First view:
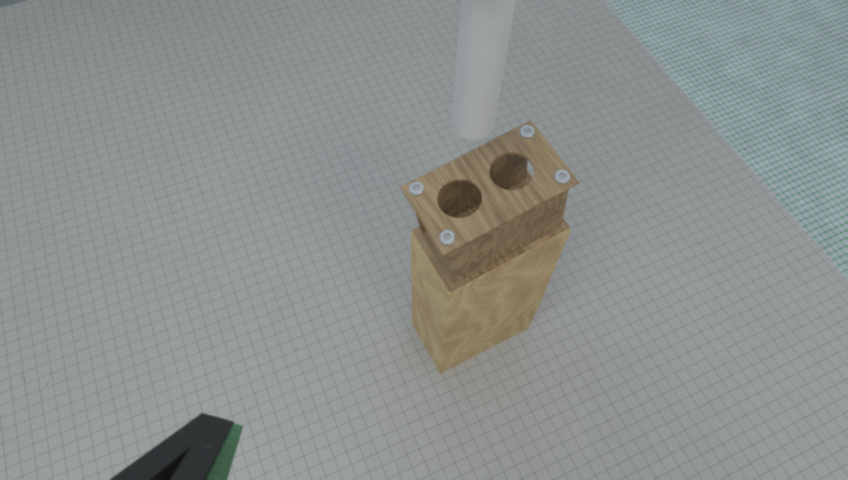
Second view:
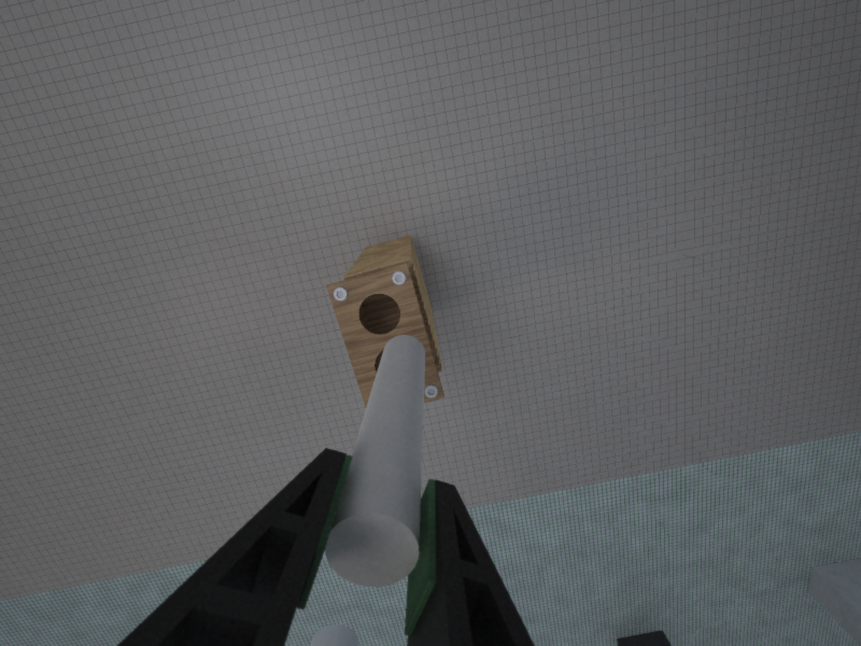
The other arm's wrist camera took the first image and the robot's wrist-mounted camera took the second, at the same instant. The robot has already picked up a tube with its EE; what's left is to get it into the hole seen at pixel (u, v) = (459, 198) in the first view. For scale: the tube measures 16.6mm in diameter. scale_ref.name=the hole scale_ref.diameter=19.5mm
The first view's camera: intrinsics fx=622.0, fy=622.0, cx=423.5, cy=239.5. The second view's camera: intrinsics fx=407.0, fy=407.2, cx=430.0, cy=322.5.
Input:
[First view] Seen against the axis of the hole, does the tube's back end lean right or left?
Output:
right

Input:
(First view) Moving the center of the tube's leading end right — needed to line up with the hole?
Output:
no

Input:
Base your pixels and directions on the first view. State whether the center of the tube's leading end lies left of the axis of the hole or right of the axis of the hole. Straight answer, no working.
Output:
right

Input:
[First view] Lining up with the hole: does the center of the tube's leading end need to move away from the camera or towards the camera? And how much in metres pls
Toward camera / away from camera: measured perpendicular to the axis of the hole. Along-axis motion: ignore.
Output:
towards, 0.0148 m

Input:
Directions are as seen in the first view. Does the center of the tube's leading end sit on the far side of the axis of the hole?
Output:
yes

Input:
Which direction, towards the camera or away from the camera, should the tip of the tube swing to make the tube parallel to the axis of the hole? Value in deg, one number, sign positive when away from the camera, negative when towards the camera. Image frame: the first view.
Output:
+1

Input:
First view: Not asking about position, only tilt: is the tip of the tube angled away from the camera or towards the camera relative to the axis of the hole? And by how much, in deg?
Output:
towards, 1°
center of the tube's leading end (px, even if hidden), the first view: [472, 124]
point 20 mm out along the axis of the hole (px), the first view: [456, 173]
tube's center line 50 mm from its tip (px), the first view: [484, 28]
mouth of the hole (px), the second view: [379, 314]
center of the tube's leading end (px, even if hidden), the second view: [404, 353]
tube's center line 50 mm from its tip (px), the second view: [393, 420]
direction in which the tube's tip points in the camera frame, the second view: [0.00, -0.30, 0.95]
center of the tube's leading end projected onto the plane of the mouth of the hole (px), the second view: [407, 336]
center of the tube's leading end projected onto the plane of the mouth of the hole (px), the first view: [475, 167]
